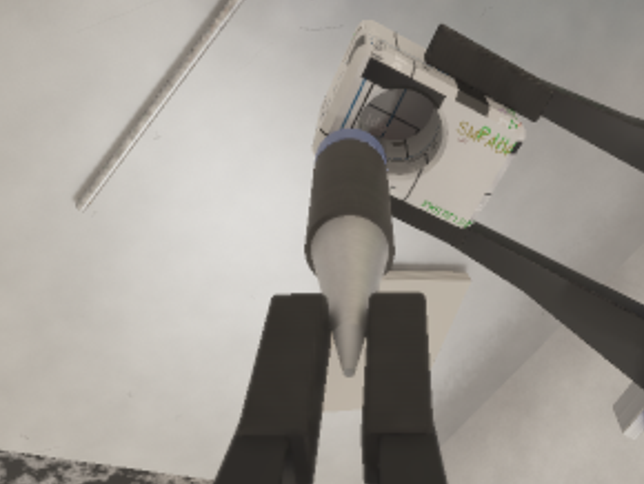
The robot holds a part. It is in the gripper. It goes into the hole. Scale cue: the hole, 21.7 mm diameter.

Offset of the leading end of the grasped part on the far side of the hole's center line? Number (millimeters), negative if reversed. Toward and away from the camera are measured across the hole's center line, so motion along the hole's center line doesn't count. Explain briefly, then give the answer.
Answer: Leading end at (350, 161), hole at (399, 134)
Gap along the axis ≈ 5.8 mm
Pushed straight in, it lands at (351, 154)
Its miss has a component of 18.7 px further from the camera
Scale that way ≈ 3.94 px/mm
Offset = 18.7 / 3.94 = 4.7 mm
=> 4.7
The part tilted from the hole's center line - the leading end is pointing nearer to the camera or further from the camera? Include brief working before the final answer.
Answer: If it were straight, the part would be seen about 19° from end-on
It's seen about 21° from end-on
Its back end leans 21 - 19 = 2° further from the camera, so its leading end points nearer to the camera
=> nearer
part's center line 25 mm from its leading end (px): (350, 203)
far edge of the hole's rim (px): (399, 176)
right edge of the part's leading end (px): (381, 161)
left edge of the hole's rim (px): (356, 135)
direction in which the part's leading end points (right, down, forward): [-0.05, -0.56, 0.83]
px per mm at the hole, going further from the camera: 4.0
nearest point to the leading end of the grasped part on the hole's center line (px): (400, 141)
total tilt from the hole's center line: 2°
